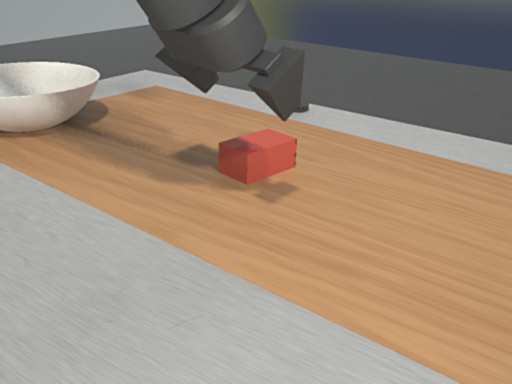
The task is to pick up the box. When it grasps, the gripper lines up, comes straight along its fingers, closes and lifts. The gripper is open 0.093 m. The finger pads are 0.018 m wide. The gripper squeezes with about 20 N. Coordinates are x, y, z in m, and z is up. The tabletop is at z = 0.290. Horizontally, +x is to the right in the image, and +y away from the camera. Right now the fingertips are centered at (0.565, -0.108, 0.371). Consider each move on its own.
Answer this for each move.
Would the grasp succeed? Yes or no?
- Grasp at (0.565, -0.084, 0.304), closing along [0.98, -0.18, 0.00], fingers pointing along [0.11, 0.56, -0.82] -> No
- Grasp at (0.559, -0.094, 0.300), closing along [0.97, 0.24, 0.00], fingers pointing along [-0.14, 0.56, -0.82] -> No
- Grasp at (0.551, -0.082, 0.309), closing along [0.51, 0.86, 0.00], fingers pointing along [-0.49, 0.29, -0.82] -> No
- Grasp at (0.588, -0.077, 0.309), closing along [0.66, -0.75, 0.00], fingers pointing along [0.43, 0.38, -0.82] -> Yes
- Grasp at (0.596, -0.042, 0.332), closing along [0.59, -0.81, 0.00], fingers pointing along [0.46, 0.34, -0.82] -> No
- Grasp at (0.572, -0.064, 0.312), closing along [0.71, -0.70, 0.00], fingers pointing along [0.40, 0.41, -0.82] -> Yes
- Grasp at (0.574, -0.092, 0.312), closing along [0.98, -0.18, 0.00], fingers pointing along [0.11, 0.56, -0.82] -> No
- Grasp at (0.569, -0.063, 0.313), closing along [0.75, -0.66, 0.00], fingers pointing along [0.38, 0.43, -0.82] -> Yes
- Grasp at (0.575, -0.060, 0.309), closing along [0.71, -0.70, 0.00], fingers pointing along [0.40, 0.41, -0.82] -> Yes
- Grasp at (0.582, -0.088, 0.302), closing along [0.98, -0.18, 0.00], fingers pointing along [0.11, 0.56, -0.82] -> No
